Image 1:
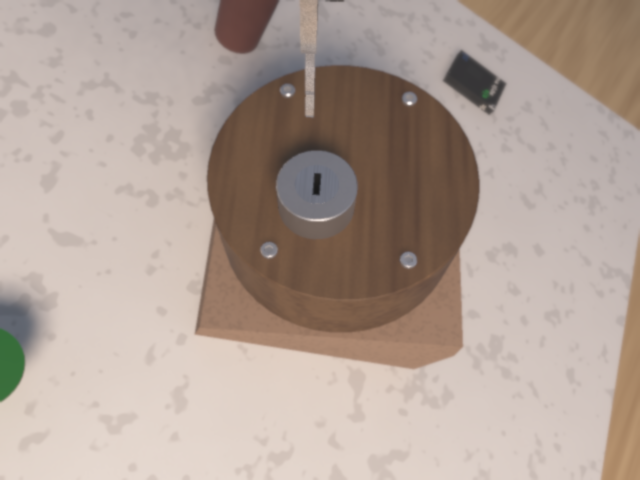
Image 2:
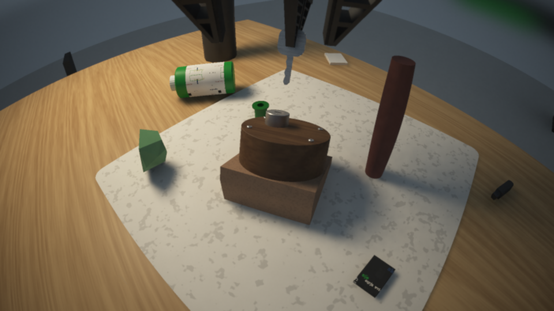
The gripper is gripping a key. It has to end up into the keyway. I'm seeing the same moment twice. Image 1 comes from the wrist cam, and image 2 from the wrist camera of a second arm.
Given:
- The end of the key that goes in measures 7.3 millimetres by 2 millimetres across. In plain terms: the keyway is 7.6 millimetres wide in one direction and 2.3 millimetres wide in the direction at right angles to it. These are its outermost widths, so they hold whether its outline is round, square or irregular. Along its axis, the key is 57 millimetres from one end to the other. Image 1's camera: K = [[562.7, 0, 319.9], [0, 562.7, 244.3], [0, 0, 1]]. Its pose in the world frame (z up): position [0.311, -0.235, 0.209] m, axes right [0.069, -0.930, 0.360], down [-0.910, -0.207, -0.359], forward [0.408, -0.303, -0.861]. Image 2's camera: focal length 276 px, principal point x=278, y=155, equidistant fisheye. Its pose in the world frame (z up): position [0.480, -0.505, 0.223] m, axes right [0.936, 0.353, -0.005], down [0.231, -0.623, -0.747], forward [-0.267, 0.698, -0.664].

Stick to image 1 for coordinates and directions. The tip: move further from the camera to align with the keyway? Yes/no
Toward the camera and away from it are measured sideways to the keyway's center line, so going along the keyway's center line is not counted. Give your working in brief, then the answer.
Image 1: tip at x=309, y=113, keyway at x=316, y=184
Image 2: tip at x=285, y=84, keyway at x=278, y=112
Let g be the gap along the axis, d the offset away from image 1's camera, and s the offset to the right in image 1
s ≈ -2.2 mm
In image 1 it looks 17.7 mm out along the axis: 0.5 g + 0.86 d + 0.01 s = 17.7
In image 2 it looks 28.5 mm out along the axis: 0.97 g - 0.06 d - 0.23 s = 28.5
Solving: g = 29.1 mm, d = 3.7 mm
=> No
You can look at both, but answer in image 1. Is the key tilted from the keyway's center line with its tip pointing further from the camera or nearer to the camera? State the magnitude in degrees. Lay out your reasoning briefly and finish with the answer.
Tip at x=309, y=113
30 mm back along its center line: x=310, y=20
If it were straight, that would be at x=310, y=22
The difference has a component of 2.3 px further from the camera
At about 3.66 px/mm, that's 2.3 / 3.66 = 0.6 mm
Its tail end leans asin(0.6 / 30) = 1° that way, so its tip points nearer to the camera
=> Nearer, 1 deg
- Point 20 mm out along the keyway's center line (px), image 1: x=317, y=146
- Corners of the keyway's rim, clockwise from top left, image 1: x=314, y=172, x=321, y=173, x=319, y=195, x=312, y=195
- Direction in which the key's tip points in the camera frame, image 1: [-0.02, 0.43, 0.90]
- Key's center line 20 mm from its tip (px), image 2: x=288, y=65
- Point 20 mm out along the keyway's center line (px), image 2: x=280, y=93
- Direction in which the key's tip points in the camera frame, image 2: [-0.14, 0.91, 0.39]
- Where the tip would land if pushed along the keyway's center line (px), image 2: x=282, y=112
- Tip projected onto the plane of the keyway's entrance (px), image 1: x=309, y=173
